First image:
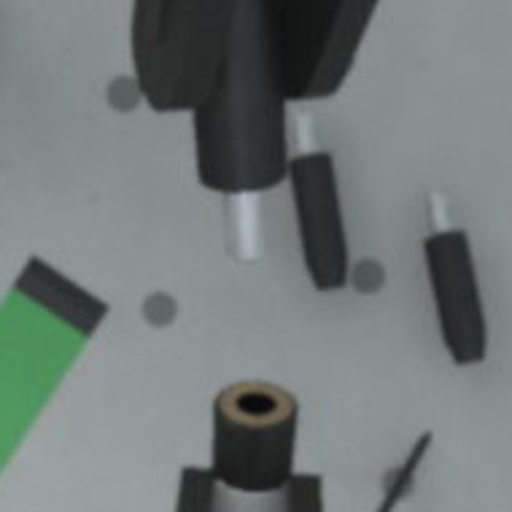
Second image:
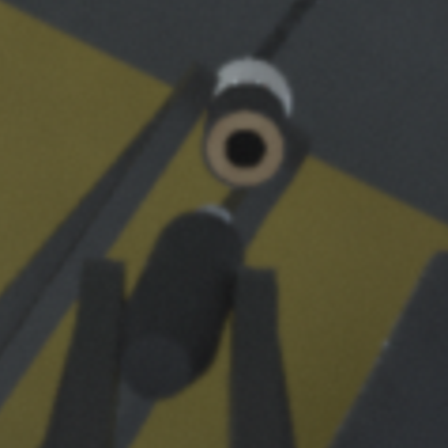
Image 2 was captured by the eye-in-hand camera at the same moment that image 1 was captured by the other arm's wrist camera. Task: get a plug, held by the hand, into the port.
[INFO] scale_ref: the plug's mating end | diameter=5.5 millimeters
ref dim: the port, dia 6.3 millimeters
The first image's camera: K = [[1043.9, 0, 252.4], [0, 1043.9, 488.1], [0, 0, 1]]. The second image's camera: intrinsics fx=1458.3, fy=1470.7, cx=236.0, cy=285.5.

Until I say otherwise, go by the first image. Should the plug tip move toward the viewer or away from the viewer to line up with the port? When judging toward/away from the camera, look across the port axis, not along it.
Away
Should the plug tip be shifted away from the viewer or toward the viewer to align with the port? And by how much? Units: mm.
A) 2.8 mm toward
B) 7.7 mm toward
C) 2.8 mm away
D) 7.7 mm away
C
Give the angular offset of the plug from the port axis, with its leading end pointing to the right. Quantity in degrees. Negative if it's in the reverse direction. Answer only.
5.6
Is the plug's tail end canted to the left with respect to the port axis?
Yes
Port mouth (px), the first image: (256, 403)
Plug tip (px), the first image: (247, 255)
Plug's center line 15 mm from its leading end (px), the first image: (240, 142)
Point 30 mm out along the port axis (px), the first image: (267, 214)
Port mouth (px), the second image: (244, 149)
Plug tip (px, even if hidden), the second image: (212, 223)
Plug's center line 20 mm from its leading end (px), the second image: (189, 281)
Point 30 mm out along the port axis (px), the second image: (238, 229)
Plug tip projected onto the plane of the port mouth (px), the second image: (220, 155)
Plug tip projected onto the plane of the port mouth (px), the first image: (239, 413)
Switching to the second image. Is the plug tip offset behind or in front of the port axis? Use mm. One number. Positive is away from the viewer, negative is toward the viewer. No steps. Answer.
1.4
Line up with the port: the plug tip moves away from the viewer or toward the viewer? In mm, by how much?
Toward, 1.4 mm
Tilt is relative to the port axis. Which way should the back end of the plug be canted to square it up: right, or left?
It should be canted right.
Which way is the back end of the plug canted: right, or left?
It's canted left.
